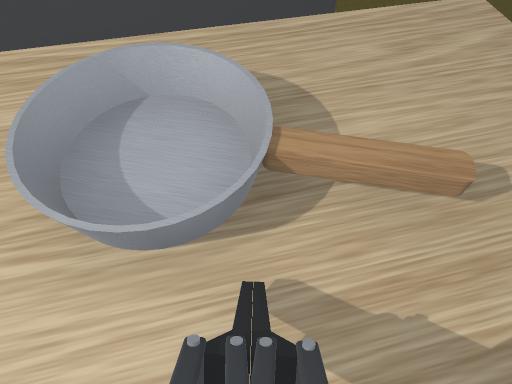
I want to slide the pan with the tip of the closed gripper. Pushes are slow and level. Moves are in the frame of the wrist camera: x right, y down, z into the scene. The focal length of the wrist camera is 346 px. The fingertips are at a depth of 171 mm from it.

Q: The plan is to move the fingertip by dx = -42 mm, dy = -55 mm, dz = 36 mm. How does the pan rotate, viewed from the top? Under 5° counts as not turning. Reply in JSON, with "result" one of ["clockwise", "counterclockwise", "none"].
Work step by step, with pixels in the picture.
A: The push goes from (252, 293) to (183, 184).
In the picture, it goes mostly up.
The center of mass is at (168, 149). Projected to the push's height, it's at (169, 153).
The push's line passes through the center of mass.
Pushing up, through the center of mass, slides it with almost no turn.
Answer: {"result": "none"}

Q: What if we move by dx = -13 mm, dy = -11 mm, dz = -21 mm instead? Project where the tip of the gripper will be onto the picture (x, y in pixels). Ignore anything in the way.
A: (222, 281)
